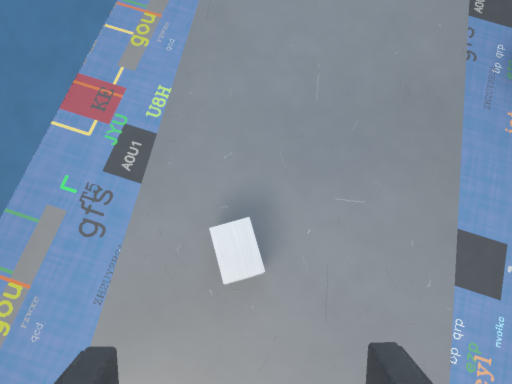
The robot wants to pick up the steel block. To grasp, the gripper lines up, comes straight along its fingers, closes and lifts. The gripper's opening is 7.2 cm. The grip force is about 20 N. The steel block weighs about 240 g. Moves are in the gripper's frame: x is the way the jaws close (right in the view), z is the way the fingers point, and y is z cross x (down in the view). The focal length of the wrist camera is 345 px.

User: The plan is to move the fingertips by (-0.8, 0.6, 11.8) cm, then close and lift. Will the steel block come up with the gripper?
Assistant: Yes.

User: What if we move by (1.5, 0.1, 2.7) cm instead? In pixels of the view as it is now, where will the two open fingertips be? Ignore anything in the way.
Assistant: (187, 323) and (381, 320)

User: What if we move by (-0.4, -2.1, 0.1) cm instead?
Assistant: (103, 302) and (356, 299)
